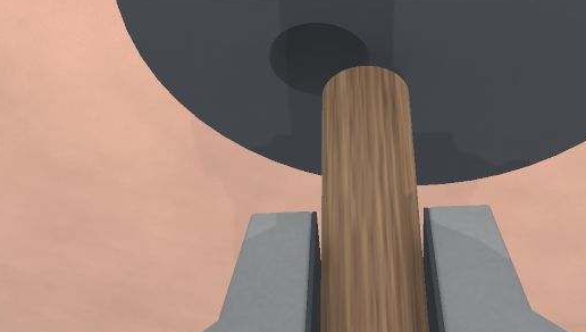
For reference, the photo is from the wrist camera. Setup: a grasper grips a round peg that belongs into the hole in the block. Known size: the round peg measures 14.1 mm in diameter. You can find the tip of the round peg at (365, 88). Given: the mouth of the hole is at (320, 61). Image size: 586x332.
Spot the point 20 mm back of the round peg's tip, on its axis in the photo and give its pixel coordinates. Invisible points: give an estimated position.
(369, 186)
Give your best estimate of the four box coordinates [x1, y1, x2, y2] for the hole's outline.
[269, 22, 371, 95]
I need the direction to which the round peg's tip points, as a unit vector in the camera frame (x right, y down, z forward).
[-0.02, -0.80, 0.59]
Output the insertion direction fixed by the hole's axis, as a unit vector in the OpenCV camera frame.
[0.05, -0.81, 0.58]
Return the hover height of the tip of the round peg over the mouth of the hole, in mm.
4.7
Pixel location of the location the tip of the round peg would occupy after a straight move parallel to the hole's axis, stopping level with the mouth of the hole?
(366, 67)
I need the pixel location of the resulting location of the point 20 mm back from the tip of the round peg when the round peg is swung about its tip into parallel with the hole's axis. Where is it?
(359, 187)
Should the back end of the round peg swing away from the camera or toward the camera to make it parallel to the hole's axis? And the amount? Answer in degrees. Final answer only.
1.2 degrees away
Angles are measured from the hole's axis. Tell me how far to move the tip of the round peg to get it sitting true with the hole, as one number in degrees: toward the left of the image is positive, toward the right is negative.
-3.9°
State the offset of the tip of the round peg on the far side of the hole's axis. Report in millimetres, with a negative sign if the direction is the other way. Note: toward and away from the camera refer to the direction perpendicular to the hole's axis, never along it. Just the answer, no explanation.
0.5
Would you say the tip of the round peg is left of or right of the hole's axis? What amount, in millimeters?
7.8 mm right
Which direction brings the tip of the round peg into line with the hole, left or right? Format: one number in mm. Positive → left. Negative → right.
7.8
